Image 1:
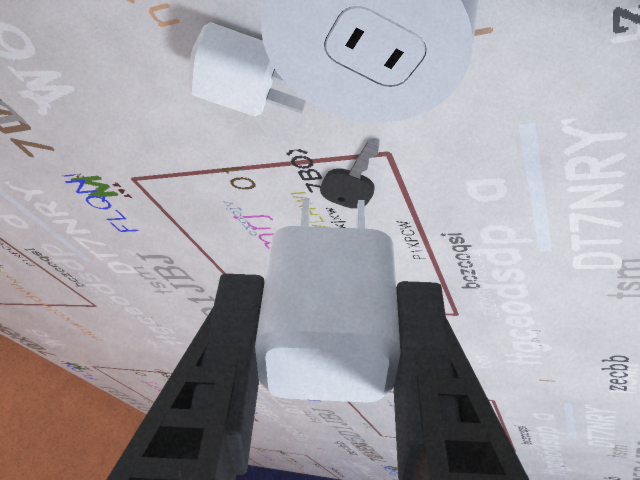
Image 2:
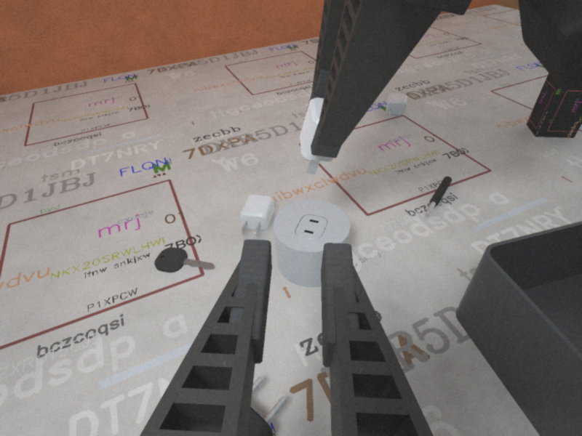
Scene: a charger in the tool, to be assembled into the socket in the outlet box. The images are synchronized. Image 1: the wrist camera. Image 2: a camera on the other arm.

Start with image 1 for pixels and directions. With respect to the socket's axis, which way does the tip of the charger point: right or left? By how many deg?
8° left
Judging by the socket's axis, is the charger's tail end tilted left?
No
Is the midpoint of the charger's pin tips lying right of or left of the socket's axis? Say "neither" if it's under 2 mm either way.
neither
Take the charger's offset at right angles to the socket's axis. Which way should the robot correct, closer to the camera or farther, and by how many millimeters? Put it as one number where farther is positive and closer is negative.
-1.2 mm
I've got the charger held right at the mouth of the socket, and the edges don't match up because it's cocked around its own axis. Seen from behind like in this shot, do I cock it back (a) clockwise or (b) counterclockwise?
a
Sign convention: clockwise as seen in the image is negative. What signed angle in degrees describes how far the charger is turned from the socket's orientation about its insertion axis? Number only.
24
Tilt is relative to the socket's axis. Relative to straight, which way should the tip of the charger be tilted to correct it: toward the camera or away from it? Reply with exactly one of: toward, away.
toward
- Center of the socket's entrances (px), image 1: (374, 48)
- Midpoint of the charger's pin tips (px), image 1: (333, 208)
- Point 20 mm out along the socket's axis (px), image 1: (361, 98)
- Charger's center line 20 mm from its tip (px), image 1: (330, 270)
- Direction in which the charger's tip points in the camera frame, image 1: [0.04, -0.70, 0.71]
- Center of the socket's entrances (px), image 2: (311, 226)
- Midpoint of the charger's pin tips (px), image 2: (309, 166)
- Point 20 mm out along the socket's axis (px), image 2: (311, 207)
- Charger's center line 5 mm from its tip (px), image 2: (311, 161)
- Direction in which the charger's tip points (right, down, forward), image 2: [-0.21, 0.61, 0.76]
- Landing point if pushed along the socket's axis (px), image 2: (309, 226)
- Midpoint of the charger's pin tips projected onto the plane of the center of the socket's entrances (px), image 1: (372, 52)
